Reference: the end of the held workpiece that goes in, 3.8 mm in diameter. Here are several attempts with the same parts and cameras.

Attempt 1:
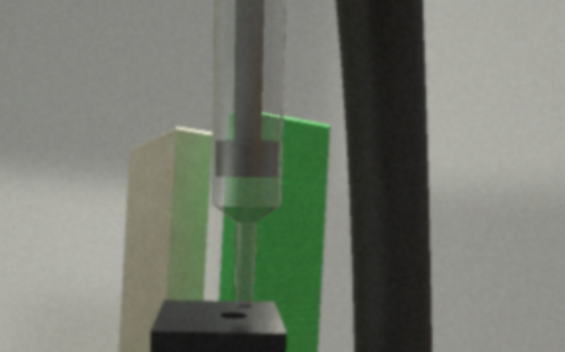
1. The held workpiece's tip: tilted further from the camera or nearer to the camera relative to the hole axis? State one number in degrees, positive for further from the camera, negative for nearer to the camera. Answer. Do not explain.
0.8

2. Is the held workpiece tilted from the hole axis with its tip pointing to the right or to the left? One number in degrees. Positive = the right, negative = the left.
0.4

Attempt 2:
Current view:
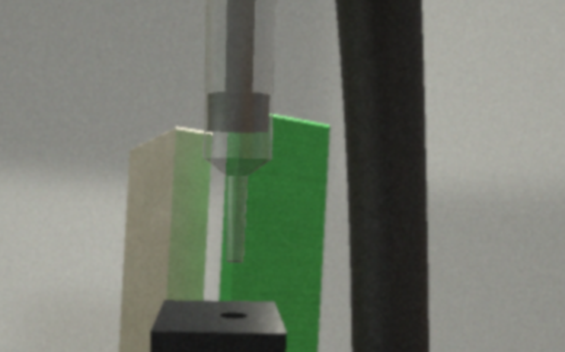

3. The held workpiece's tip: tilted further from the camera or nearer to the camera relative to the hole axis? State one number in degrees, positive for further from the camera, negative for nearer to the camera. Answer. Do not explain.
0.0

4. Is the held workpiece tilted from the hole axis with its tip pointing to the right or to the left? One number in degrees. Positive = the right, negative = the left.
0.0

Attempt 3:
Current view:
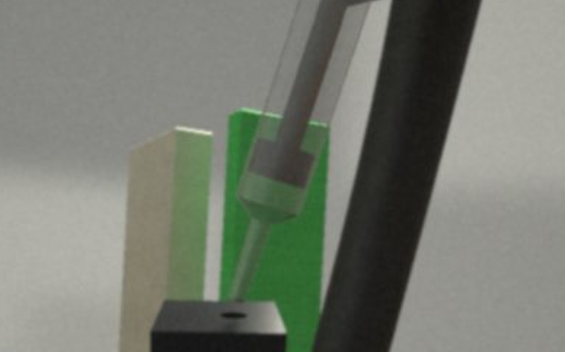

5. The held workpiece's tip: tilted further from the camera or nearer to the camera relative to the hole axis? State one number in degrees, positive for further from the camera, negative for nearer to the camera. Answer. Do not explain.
-1.2

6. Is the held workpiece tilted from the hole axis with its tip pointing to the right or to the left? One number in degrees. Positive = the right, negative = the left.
-16.5

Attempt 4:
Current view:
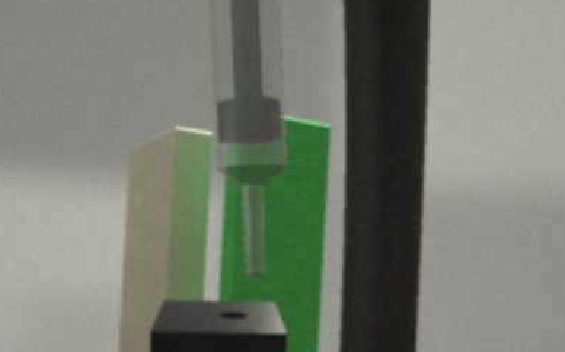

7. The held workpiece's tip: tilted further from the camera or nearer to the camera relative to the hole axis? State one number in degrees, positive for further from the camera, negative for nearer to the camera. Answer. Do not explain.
-4.2

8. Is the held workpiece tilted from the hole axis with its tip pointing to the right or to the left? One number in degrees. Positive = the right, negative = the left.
3.8

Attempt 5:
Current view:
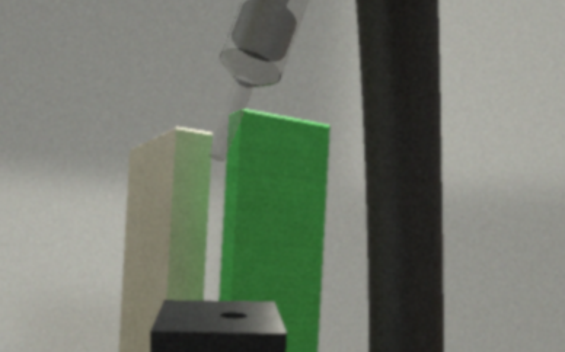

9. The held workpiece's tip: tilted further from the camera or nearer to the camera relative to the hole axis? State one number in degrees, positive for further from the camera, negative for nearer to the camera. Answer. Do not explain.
-18.0

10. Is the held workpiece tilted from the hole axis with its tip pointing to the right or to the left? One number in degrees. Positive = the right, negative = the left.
-18.5

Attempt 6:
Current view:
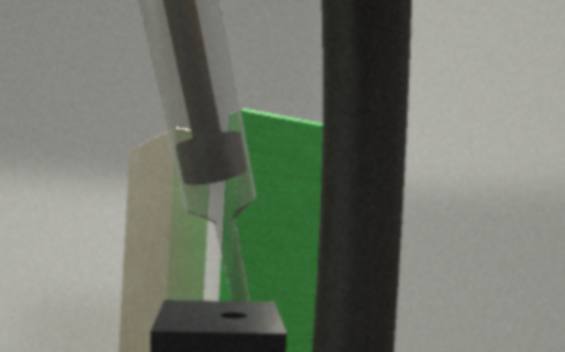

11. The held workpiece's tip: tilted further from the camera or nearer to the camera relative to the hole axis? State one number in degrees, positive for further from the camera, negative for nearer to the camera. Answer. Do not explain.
12.8

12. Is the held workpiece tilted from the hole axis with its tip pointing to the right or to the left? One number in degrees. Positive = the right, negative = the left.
12.0

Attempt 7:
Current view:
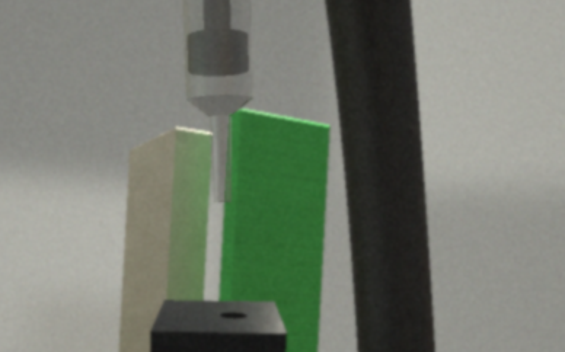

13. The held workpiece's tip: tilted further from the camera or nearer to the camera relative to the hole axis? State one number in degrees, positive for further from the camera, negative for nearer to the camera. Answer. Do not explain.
-0.2

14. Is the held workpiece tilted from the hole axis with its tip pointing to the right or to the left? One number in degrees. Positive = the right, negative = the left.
2.8

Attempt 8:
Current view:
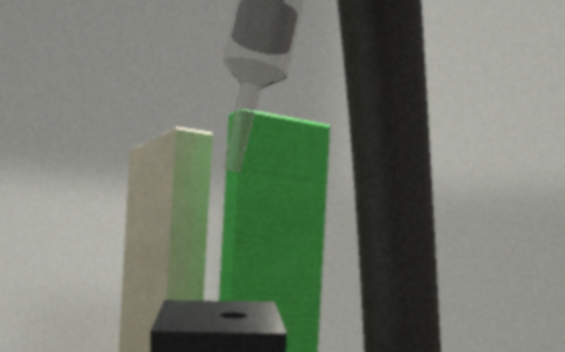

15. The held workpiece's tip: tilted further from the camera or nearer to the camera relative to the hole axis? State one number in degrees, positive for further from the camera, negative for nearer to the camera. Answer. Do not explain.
-6.3

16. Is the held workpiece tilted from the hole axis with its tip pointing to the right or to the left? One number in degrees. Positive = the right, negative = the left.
-11.8
